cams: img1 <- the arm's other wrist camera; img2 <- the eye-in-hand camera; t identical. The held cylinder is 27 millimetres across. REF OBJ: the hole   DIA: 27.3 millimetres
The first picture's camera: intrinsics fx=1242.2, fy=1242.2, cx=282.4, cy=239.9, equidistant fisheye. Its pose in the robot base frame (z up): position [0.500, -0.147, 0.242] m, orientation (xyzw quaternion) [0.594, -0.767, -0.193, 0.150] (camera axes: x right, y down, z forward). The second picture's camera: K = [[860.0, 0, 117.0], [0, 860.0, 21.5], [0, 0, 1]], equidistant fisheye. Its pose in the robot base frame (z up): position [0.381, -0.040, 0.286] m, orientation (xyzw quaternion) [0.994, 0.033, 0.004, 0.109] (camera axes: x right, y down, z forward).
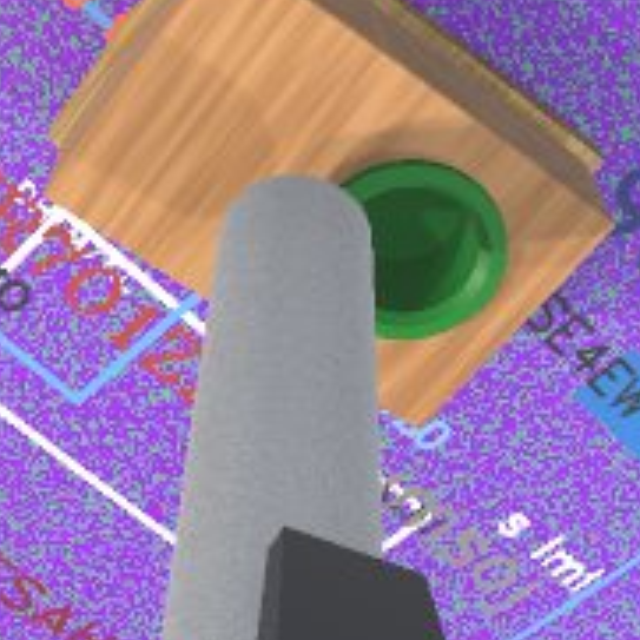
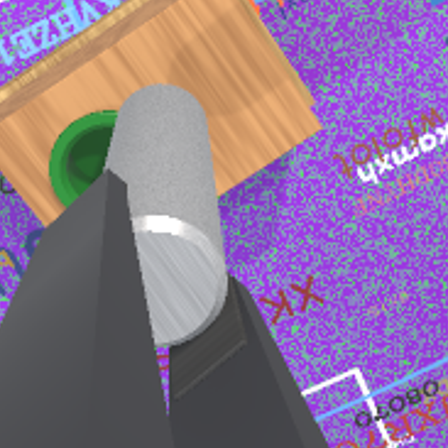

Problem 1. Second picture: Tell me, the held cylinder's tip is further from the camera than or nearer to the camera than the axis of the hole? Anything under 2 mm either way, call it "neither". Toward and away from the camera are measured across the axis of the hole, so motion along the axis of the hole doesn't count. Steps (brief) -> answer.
The second picture: leading end at (161, 126), hole at (109, 170)
The first picture: leading end at (295, 234), hole at (408, 256)
Let g be the gap along the axis, d the offset away from the second picture's camera, and s the offset to the right in the second picture
s ≈ 16.3 mm
In the second picture it looks -13.3 mm out along the axis: 0.38 g + 0.92 d - 0.07 s = -13.3
In the first picture it looks -7.4 mm out along the axis: 0.49 g - 0.15 d - 0.86 s = -7.4
Solving: g = 8.4 mm, d = -16.7 mm
Final answer: nearer
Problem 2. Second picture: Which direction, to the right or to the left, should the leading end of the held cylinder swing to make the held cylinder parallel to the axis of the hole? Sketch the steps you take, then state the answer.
Leading end at (161, 126)
50 mm back along its center line: (158, 184)
If it were straight, that would be at (171, 195)
The difference has a component of 12.7 px to the left
At about 4.18 px/mm, that's 12.7 / 4.18 = 3.0 mm
Its back end leans asin(3.0 / 50) = 3° that way, so its leading end points to the right
Final answer: left
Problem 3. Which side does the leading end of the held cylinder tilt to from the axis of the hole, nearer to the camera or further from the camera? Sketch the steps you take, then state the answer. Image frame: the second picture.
Leading end at (161, 126)
50 mm back along its center line: (158, 184)
If it were straight, that would be at (171, 195)
The difference has a component of 12.0 px nearer to the camera
At about 3.81 px/mm, that's 12.0 / 3.81 = 3.1 mm
Its back end leans asin(3.1 / 50) = 4° that way, so its leading end points further from the camera
Final answer: further
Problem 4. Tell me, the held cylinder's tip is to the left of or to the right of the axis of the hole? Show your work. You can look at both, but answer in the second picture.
Leading end at (161, 126), hole at (109, 170)
Gap along the axis ≈ 8.3 mm
Pushed straight in, it lands at (160, 117)
Its miss has a component of 53.1 px to the right
Scale that way ≈ 3.26 px/mm
Offset = 53.1 / 3.26 = 16.3 mm
Final answer: right
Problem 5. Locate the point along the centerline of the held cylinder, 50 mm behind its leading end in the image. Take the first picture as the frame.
(285, 420)
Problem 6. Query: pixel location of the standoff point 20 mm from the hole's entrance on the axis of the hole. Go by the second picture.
(109, 197)
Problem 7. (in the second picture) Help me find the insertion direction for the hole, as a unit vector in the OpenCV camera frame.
[0.00, -0.22, 0.98]
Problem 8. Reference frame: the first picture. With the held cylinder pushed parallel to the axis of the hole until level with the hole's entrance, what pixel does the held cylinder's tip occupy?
(295, 213)
